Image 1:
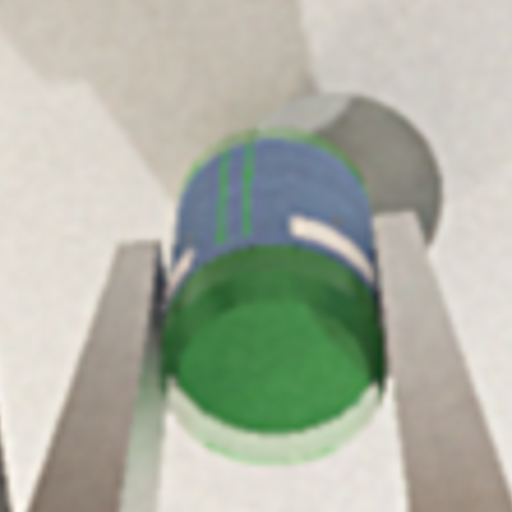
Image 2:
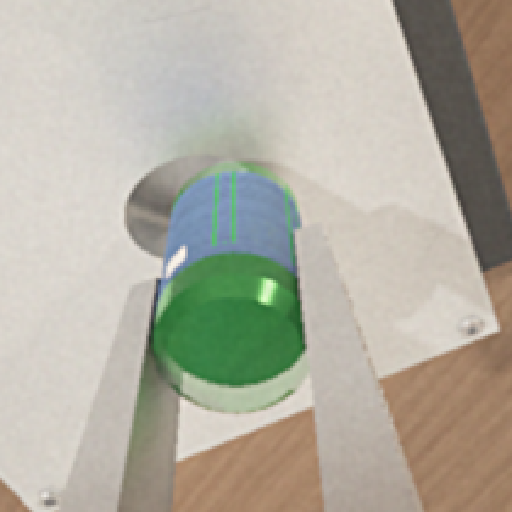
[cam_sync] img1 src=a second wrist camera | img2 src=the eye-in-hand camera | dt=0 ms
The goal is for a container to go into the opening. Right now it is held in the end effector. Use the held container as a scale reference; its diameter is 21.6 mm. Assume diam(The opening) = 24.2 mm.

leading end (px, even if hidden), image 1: (273, 206)
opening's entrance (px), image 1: (338, 196)
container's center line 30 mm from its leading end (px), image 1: (273, 349)
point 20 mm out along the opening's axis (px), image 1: (323, 236)
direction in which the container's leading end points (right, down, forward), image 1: [0.00, -0.43, 0.90]
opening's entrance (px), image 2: (193, 210)
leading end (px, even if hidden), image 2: (236, 214)
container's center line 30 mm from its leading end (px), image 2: (235, 326)
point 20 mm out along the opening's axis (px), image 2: (210, 299)
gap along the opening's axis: 4 mm
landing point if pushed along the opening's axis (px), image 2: (231, 197)
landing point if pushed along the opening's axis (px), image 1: (277, 198)

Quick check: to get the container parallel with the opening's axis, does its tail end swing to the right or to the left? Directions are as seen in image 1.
left

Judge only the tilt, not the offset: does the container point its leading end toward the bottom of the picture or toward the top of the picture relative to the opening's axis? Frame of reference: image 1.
up

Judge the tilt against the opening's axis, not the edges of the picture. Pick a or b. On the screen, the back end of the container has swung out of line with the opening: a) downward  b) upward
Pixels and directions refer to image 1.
a

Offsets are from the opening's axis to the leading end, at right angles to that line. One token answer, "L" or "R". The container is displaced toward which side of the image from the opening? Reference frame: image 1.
L

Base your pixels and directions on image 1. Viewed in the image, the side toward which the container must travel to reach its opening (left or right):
Right
